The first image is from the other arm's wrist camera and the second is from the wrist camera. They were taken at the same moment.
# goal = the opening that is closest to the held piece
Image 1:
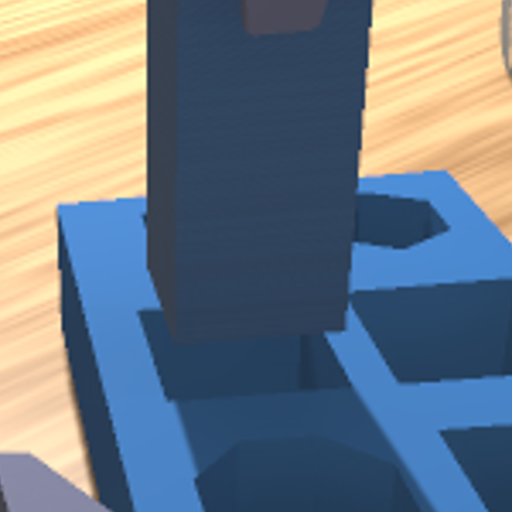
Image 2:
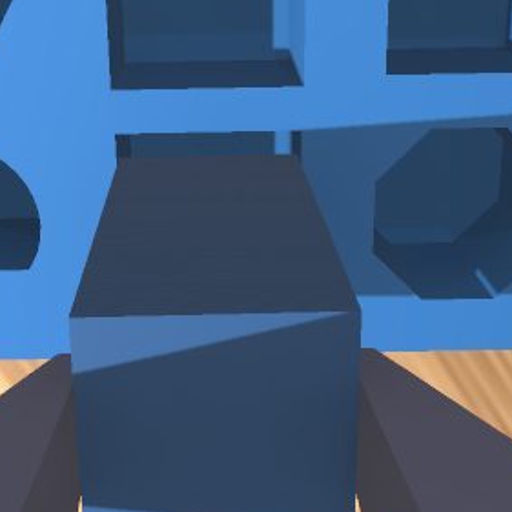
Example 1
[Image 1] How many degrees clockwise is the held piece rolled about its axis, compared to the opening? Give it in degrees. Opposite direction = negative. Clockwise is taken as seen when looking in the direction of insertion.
0
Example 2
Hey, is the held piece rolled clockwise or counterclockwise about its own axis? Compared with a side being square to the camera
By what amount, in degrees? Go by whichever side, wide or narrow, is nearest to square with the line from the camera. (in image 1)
counterclockwise, 14 deg
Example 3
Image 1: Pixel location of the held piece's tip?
[240, 296]
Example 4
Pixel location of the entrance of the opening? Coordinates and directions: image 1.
[238, 346]
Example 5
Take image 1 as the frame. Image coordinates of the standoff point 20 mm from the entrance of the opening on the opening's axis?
[241, 265]
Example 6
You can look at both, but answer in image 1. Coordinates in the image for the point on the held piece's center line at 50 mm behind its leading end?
[248, 75]
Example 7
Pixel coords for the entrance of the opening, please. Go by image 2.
[210, 221]
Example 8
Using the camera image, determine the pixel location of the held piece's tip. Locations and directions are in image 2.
[209, 239]
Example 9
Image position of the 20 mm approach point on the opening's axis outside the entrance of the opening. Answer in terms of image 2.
[210, 252]
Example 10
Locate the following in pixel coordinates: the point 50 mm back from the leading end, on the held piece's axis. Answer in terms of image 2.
[214, 346]
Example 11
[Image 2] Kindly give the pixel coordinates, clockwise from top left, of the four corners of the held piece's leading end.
[119, 157], [297, 153], [295, 317], [127, 321]
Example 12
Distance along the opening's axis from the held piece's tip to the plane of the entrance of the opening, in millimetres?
12.4 mm
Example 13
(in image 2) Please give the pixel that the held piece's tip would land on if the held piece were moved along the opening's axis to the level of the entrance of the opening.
[209, 221]
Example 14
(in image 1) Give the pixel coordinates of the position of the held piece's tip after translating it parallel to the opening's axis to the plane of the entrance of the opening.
[238, 346]
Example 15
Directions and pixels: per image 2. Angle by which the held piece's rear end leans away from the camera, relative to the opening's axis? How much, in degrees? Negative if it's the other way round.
0
